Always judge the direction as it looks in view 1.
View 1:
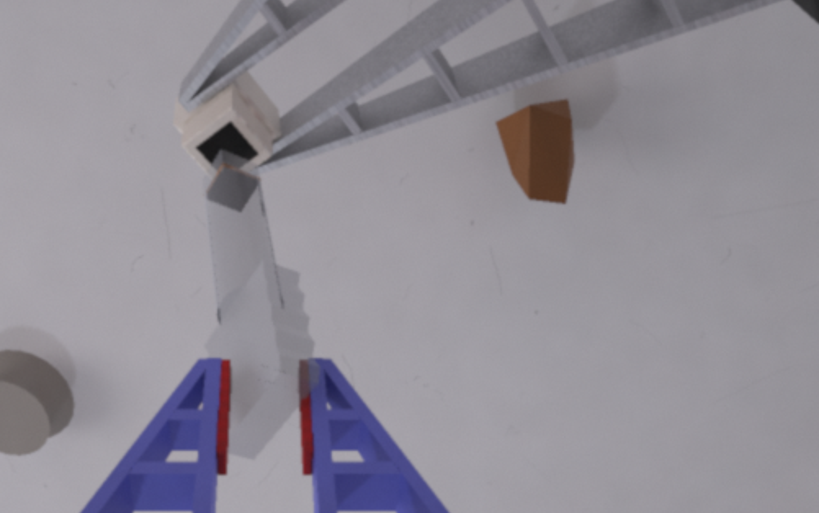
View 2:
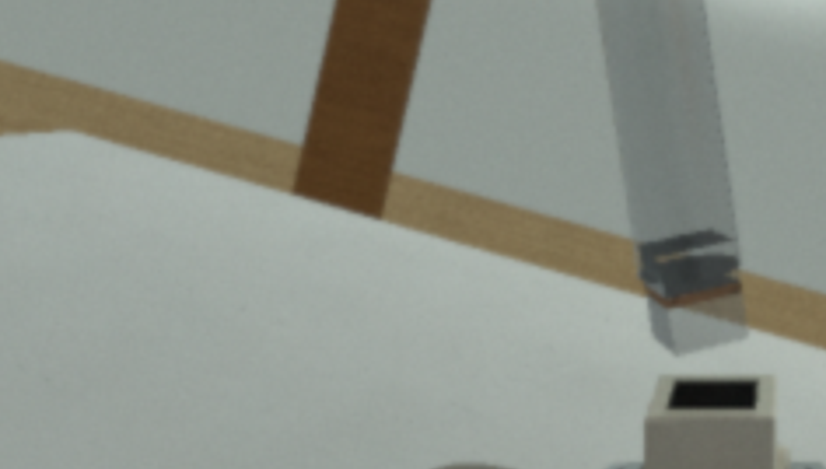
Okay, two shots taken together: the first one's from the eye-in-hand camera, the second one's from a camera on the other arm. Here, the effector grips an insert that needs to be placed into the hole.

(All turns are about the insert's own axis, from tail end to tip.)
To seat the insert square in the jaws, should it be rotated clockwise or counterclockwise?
Counterclockwise
